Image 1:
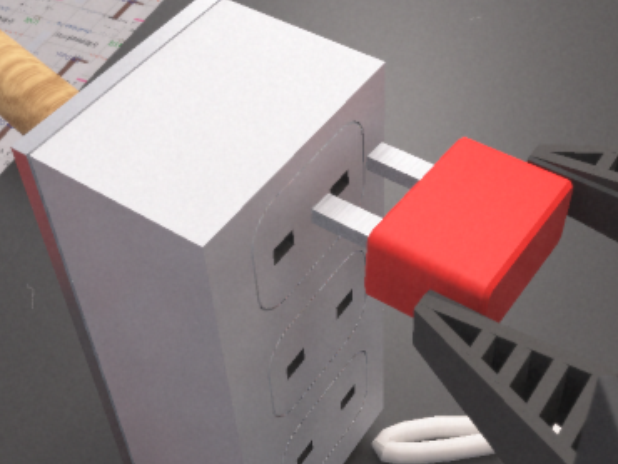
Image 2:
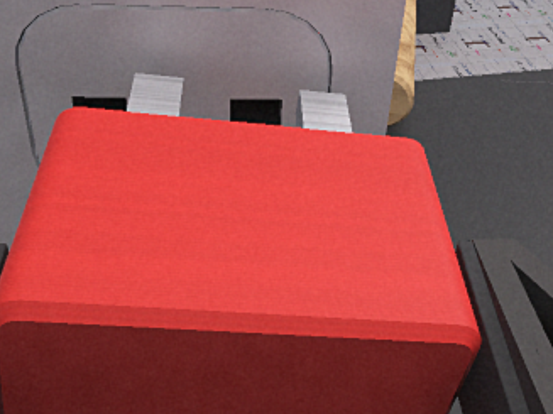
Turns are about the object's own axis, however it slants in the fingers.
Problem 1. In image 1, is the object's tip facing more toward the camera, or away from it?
Away
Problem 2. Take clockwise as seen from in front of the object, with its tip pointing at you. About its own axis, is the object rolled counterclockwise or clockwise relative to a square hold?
Counterclockwise
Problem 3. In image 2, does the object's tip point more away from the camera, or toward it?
Away
